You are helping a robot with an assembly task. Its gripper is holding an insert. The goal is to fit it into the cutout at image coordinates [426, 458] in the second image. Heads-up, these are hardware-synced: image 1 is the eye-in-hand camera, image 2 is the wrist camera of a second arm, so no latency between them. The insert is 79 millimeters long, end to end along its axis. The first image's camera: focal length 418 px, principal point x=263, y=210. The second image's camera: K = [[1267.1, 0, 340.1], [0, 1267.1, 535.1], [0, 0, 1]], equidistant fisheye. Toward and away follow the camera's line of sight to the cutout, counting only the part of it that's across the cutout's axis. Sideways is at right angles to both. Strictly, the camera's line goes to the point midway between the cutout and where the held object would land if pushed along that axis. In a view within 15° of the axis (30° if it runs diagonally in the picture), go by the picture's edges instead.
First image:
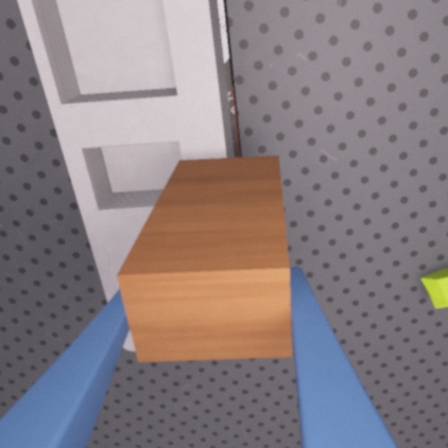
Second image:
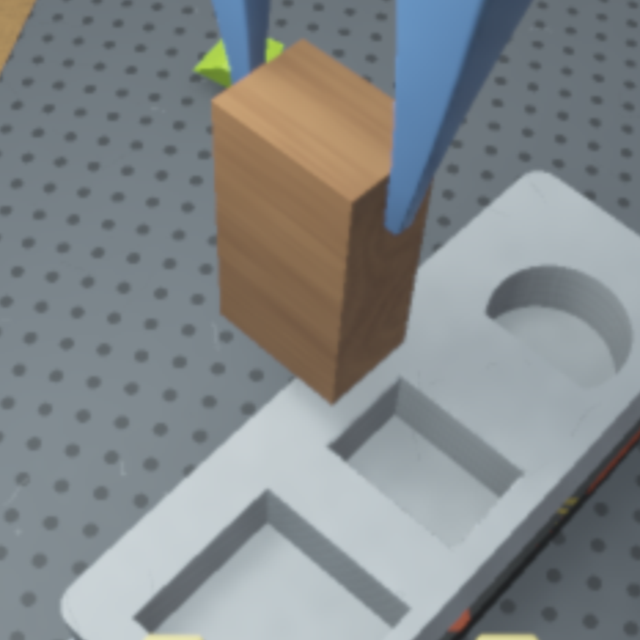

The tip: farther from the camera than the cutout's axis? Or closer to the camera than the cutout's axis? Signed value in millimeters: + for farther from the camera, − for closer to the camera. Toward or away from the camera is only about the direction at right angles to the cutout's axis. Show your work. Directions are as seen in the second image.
The second image: tip at x=312, y=327, cutout at x=426, y=458
The first image: tip at x=231, y=189, cutout at x=136, y=177
Let g be the gap along the axis, d the offset away from the second image's camera, and s the offset to the right in the second image
s ≈ -34.0 mm
In the second image it looks 26.2 mm out along the axis: 0.49 g + 0.87 d + 0.09 s = 26.2
In the first image it looks 33.2 mm across the axis (right is positive): 0.98 d - 0.22 s = 33.2
Solving: g = 13.1 mm, d = 26.2 mm
=> 26.2

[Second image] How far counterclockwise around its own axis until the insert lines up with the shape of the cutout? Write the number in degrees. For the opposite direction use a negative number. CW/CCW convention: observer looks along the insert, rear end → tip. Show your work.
Across its tip, its midline runs from x=257, y=283 to x=369, y=373
Matched to the cutout, that would run from x=256, y=284 to x=370, y=372
So it's rolled about 1° clockwise
=> 1

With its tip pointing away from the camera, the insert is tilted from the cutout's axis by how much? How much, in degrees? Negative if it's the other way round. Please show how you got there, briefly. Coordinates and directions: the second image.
If it were straight, the insert would be seen about 34° from end-on
It's seen about 34° from end-on
Its rear end leans 34 - 34 = 0°
=> 0
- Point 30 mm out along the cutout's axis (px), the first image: x=114, y=207
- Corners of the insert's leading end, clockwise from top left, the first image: x=179, y=160, x=278, y=155, x=281, y=216, x=188, y=220
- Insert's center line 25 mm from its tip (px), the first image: x=226, y=216
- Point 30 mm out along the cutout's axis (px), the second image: x=441, y=398
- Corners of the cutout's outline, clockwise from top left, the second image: x=327, y=446, x=401, y=375, x=525, y=471, x=452, y=548
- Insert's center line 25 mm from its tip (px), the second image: x=315, y=269
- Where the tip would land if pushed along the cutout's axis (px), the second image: x=310, y=354
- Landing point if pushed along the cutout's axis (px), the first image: x=233, y=177

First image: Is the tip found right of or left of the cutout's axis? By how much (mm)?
38.3 mm right

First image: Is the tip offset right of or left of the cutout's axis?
Right

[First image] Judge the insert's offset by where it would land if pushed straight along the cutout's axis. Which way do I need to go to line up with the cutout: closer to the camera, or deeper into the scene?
Deeper into the scene.
